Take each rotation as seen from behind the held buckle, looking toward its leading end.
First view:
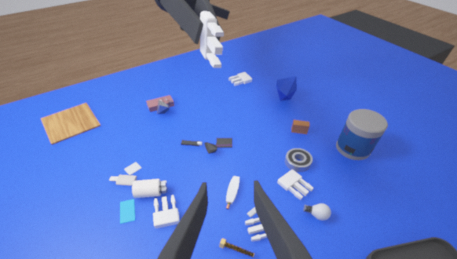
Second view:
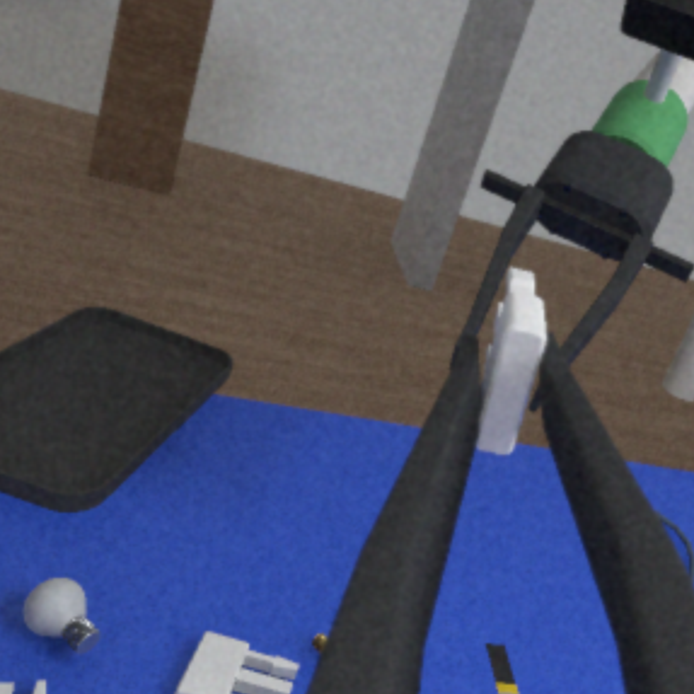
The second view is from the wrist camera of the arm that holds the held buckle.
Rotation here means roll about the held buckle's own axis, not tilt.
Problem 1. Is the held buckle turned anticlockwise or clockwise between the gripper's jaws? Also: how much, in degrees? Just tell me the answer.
clockwise, 16°

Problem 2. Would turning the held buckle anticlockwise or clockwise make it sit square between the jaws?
anticlockwise
